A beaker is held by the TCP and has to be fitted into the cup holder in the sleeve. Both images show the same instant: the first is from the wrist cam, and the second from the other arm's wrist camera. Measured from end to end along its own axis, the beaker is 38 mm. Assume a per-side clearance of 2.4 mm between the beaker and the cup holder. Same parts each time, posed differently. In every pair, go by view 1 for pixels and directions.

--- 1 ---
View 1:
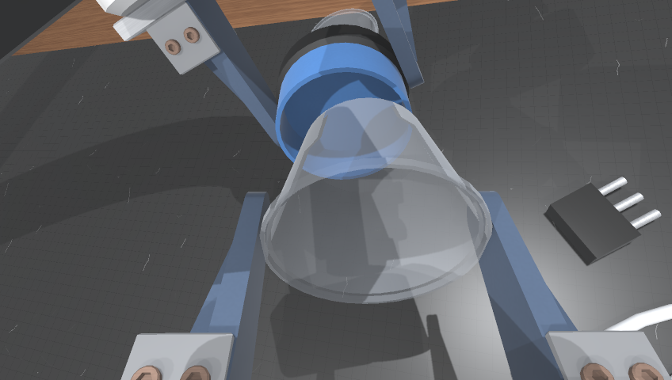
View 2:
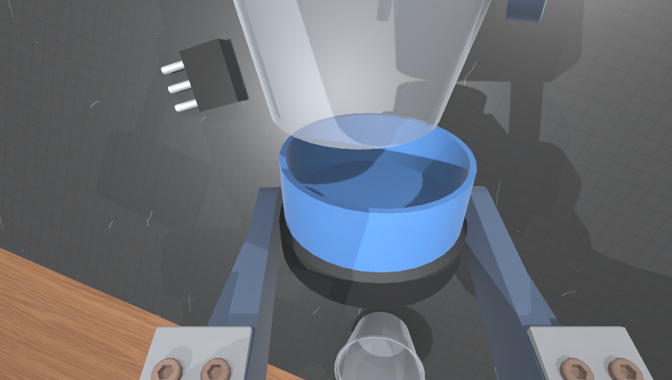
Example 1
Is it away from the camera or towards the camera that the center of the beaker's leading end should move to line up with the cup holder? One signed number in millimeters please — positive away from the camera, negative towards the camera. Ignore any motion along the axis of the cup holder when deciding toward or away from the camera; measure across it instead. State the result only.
-0.7
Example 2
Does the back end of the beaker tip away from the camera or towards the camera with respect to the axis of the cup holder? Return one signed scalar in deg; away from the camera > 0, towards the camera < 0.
-1
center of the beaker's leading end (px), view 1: (364, 150)
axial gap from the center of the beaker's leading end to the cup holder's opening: 10.3 mm

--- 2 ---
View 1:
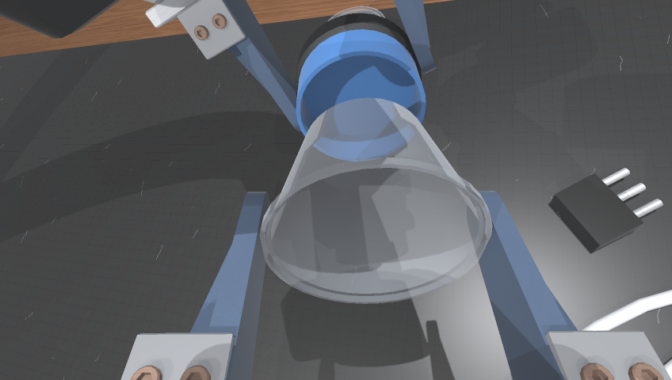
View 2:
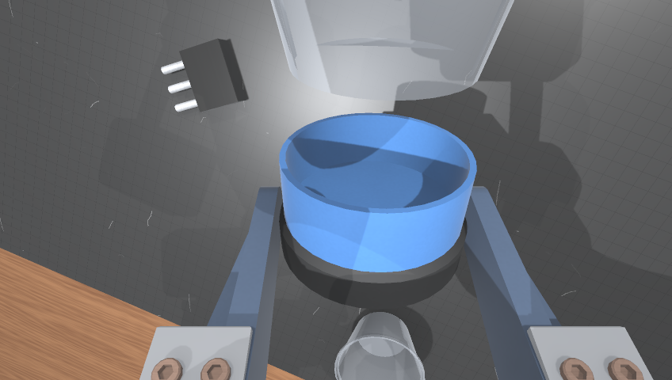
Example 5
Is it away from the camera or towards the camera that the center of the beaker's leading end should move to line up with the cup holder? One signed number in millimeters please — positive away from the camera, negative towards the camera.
0.0
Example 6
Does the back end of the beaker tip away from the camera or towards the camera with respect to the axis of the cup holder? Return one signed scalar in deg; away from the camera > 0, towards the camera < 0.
0
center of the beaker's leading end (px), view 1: (364, 150)
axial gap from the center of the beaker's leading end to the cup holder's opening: 21.0 mm

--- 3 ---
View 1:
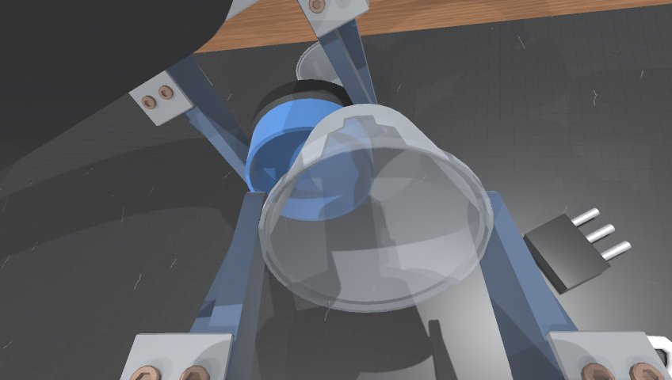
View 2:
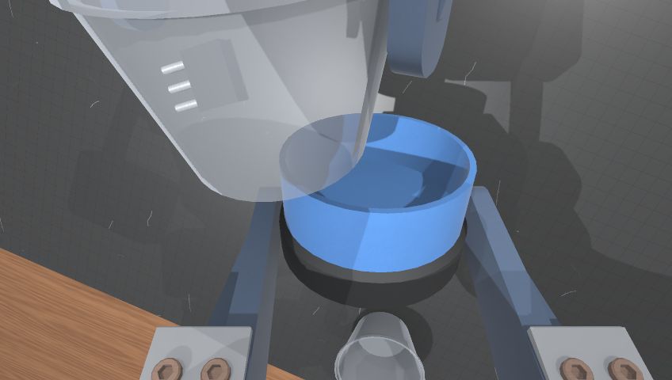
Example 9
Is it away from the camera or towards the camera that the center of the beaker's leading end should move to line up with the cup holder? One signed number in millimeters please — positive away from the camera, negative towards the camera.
13.3
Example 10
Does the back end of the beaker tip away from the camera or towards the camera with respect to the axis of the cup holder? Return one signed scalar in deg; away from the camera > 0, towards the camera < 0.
-8
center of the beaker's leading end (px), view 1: (363, 159)
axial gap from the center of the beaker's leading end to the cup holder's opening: 4.6 mm

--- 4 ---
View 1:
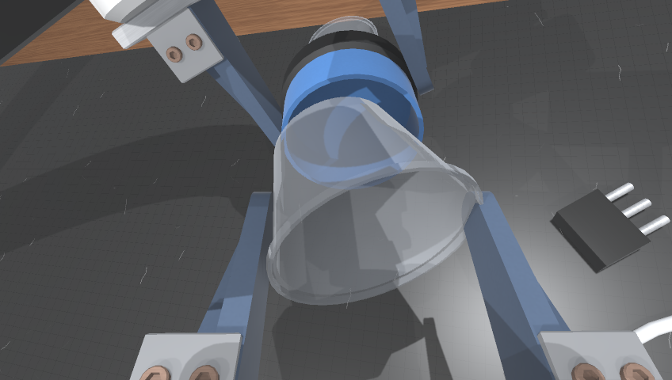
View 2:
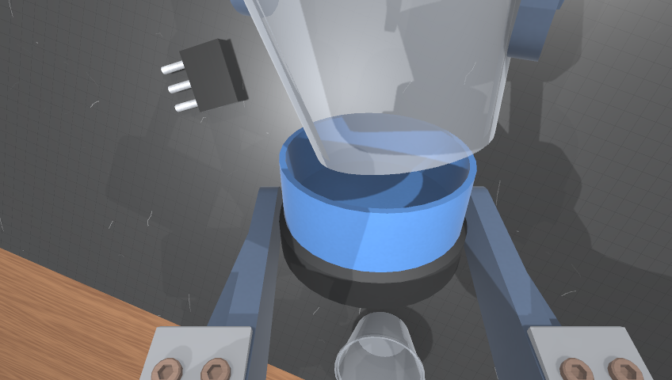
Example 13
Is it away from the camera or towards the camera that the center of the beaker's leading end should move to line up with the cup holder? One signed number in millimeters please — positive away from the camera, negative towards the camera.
1.0
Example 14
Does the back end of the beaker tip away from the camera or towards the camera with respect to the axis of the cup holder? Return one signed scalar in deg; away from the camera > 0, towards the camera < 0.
6
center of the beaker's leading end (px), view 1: (334, 148)
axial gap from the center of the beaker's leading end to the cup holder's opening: 5.4 mm

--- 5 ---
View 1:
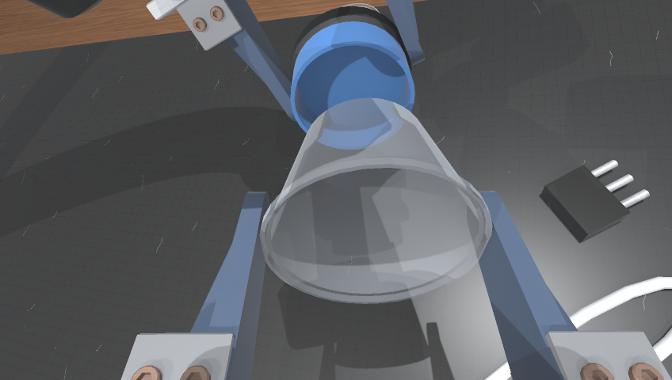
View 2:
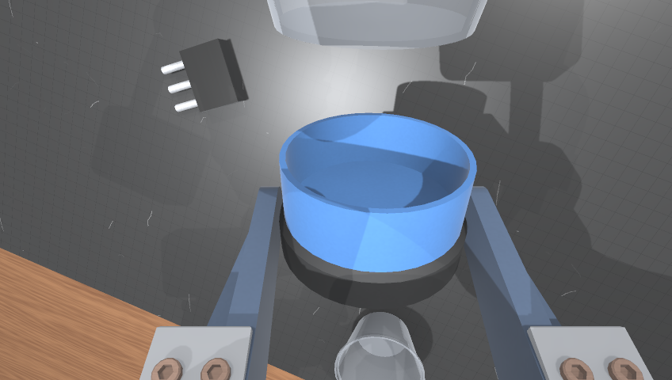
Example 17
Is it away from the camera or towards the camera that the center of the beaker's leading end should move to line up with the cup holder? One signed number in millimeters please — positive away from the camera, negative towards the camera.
0.1
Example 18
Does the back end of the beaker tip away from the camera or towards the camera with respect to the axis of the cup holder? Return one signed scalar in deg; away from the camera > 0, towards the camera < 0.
0
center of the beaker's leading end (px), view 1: (364, 150)
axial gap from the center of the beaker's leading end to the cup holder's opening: 29.0 mm

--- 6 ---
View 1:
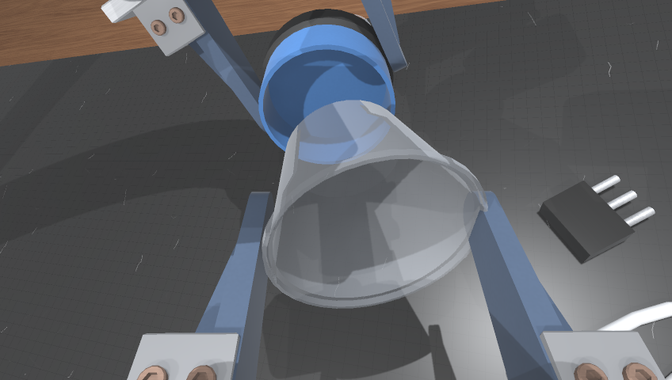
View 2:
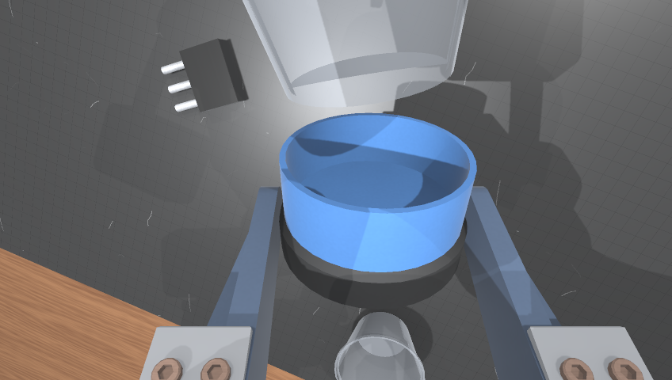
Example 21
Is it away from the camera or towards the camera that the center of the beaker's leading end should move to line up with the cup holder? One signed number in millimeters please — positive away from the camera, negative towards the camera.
-6.0
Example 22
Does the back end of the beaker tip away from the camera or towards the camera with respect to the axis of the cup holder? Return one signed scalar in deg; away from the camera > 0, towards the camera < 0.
0
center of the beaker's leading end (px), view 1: (345, 153)
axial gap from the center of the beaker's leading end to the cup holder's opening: 15.6 mm
